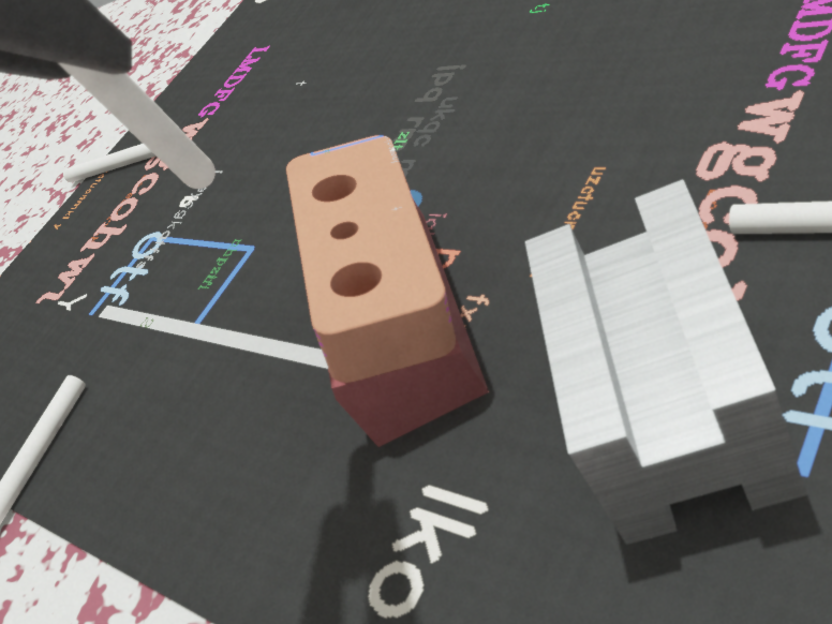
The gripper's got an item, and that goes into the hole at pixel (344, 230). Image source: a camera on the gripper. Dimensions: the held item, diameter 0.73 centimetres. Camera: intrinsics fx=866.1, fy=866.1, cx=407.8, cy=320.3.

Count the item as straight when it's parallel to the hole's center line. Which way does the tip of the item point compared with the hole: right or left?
Right

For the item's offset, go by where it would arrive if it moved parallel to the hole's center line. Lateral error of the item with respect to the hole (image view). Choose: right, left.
Left

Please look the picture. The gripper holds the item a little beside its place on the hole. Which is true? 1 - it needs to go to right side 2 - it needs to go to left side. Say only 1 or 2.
1

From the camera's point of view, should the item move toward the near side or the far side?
Toward the far side.

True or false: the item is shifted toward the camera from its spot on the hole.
True

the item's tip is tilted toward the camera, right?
no

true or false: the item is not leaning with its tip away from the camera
false

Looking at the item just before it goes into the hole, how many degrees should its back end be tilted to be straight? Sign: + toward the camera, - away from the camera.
-16°
